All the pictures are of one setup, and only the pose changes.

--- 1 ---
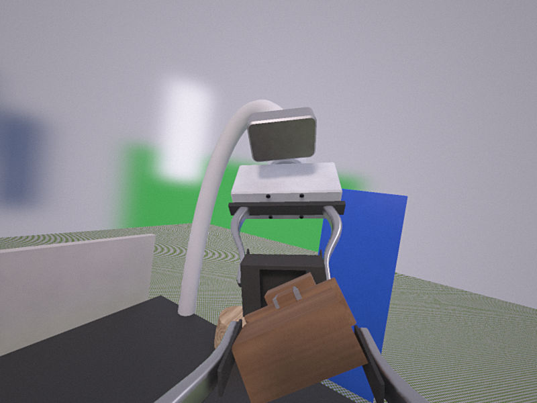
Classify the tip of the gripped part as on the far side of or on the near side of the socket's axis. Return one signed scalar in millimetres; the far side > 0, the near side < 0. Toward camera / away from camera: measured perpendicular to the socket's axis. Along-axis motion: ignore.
0.3
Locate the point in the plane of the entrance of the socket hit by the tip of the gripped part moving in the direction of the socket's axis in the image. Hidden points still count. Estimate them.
(298, 293)
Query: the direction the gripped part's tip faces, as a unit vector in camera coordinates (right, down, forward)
[0.15, 0.13, 0.98]

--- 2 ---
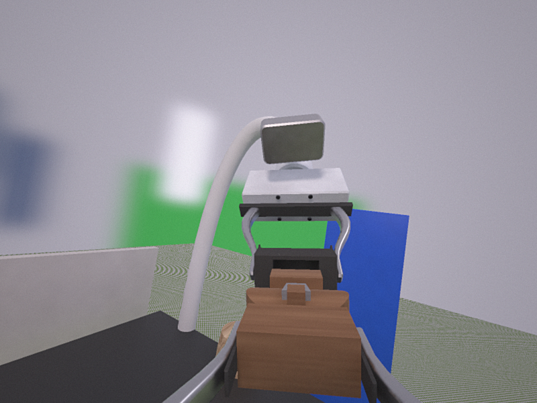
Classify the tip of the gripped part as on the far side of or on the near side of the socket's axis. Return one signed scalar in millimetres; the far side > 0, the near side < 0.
0.0
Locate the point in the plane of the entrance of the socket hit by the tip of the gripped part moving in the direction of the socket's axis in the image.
(295, 282)
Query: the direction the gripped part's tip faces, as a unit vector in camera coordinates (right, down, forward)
[0.12, -0.05, 0.99]

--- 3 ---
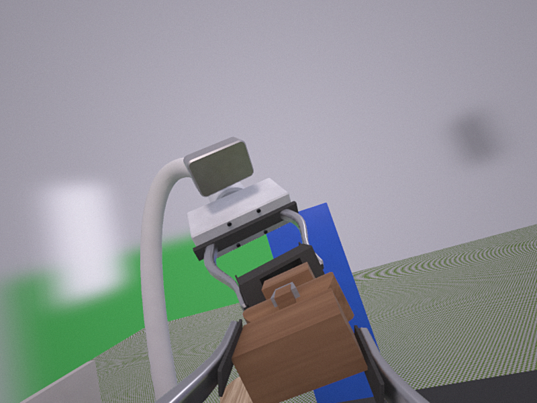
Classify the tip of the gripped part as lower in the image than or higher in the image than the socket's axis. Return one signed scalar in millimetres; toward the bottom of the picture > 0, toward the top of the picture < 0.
-2.2
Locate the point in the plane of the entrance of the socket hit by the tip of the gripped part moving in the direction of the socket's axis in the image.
(289, 286)
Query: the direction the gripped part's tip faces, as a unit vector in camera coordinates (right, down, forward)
[0.12, -0.05, 0.99]

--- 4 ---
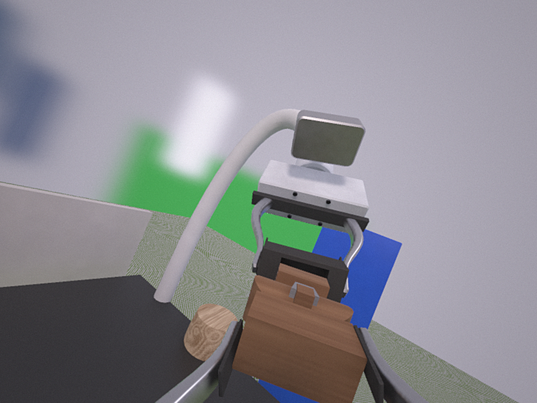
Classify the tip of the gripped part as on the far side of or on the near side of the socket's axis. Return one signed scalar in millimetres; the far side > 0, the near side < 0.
0.7
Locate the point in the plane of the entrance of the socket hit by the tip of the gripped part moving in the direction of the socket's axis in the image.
(295, 287)
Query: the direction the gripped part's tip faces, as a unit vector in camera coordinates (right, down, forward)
[0.12, -0.05, 0.99]

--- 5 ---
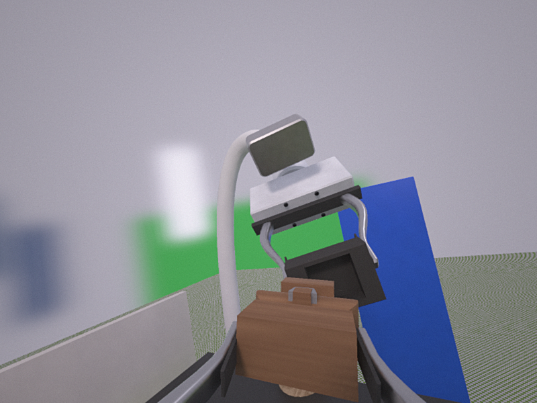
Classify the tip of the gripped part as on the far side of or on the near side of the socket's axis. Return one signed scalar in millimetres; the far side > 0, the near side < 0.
3.0
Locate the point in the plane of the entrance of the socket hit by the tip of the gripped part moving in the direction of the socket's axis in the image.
(308, 292)
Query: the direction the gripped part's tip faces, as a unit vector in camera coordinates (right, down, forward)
[0.29, 0.11, 0.95]

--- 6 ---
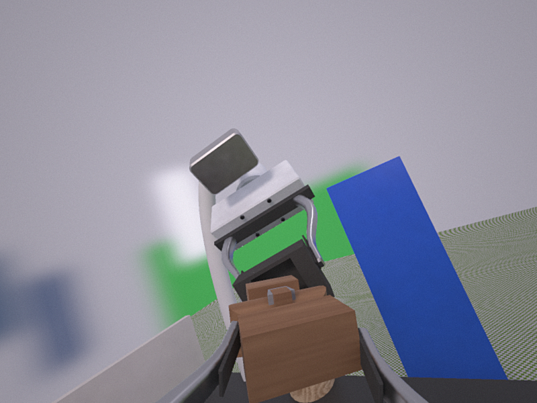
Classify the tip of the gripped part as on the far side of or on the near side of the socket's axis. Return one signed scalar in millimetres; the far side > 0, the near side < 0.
4.7
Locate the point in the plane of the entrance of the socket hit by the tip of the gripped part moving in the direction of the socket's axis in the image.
(273, 294)
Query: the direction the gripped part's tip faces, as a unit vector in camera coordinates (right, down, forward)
[-0.21, 0.12, 0.97]

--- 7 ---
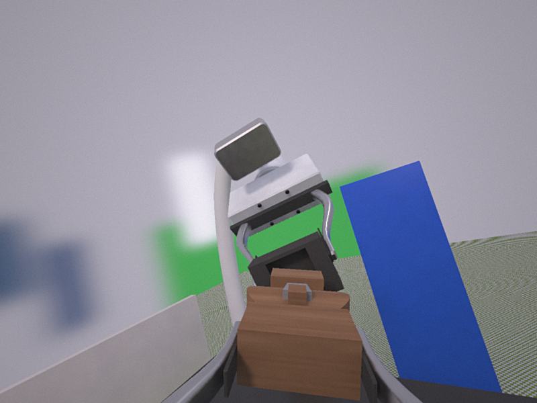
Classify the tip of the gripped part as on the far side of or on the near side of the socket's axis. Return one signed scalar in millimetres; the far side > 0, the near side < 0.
2.1
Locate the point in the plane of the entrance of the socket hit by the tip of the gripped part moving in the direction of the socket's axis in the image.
(297, 279)
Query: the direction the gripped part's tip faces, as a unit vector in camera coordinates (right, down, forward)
[0.12, -0.05, 0.99]

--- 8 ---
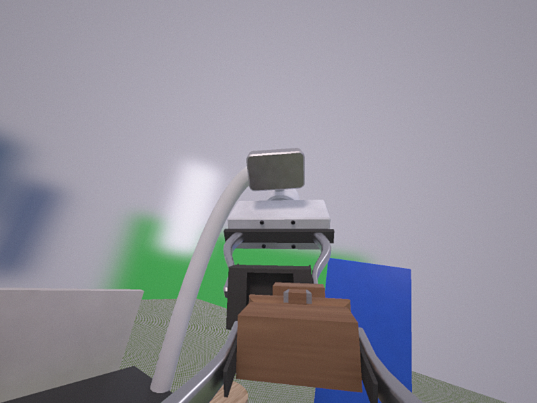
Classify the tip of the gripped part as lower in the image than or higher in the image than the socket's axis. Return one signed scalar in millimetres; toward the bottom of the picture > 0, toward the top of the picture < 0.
4.2
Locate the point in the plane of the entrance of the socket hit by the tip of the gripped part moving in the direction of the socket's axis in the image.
(299, 305)
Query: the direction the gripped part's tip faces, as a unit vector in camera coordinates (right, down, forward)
[0.16, 0.19, 0.97]
